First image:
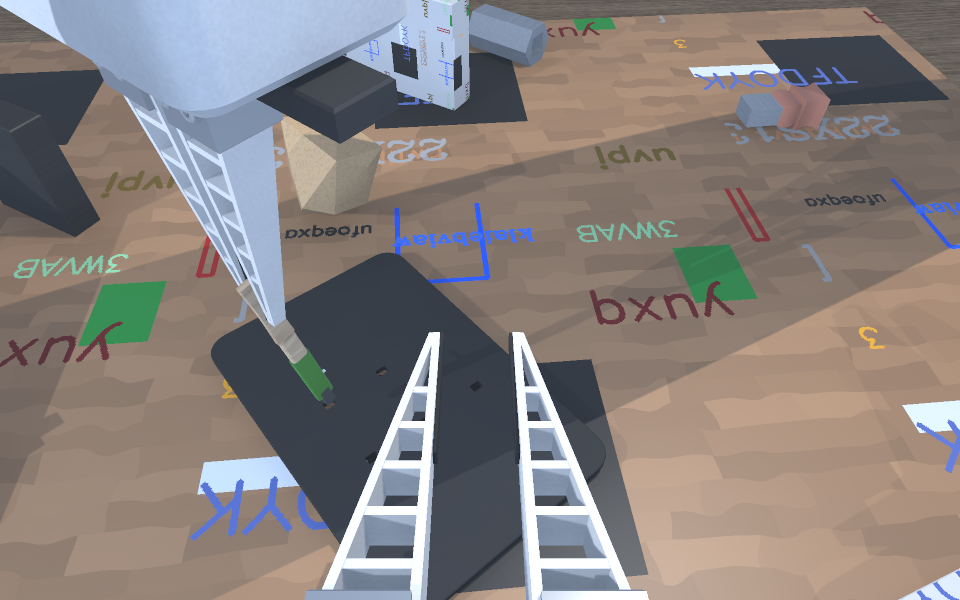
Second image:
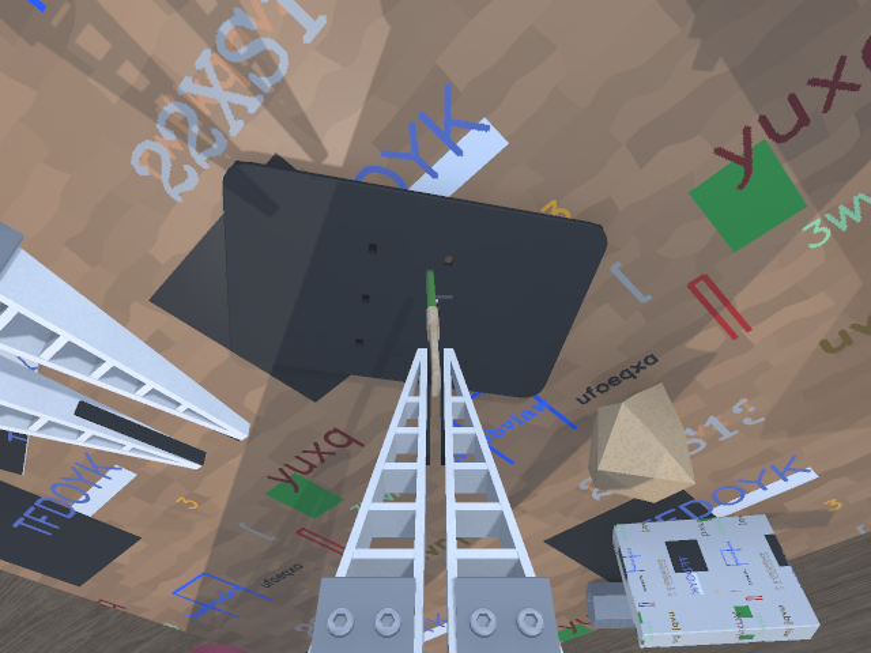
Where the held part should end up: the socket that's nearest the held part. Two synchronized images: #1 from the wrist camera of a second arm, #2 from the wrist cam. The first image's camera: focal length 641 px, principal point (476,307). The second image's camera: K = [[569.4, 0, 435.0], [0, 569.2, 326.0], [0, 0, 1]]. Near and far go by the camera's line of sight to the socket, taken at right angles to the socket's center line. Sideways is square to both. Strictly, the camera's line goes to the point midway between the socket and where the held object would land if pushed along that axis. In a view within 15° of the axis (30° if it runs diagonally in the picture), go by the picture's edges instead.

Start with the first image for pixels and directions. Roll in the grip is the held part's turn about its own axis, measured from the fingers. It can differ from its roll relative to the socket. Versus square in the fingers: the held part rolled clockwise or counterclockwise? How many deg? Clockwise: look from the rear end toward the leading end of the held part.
Unclear from this view: somewhere between 4° clockwise and 24° counterclockwise. A closer look or another angle would help.
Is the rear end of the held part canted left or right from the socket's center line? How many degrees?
10° left
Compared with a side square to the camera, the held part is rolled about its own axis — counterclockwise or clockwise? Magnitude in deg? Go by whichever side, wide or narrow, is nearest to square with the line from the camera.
Unclear from this view: probably between 8° clockwise and 20° counterclockwise. I'd look again from closer, or from another side.
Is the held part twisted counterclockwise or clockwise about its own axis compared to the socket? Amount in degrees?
Can't tell exactly from this view: somewhere between 7° counterclockwise and 35° counterclockwise. A closer look or another angle would help.
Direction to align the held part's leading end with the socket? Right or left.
left
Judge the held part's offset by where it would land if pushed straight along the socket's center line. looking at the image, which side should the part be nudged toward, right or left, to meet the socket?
left
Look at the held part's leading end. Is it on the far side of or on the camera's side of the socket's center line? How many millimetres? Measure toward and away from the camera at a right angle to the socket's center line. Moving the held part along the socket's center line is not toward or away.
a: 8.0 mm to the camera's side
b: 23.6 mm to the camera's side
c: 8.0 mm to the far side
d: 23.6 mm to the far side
a
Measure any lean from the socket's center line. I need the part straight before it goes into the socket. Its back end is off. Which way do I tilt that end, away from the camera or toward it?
Away from the camera.
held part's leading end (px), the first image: (329,400)
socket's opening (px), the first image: (329,404)
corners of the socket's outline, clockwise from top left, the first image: (322,404), (332,398), (336,403), (326,410)
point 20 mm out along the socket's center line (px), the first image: (319,373)
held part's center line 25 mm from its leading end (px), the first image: (305,365)
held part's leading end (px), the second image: (429,273)
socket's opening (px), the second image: (448,261)
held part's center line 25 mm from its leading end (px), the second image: (431,305)
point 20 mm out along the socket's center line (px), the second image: (449,291)
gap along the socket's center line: 13.5 mm
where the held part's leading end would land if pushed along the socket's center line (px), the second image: (430,254)
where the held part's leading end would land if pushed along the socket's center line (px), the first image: (336,419)
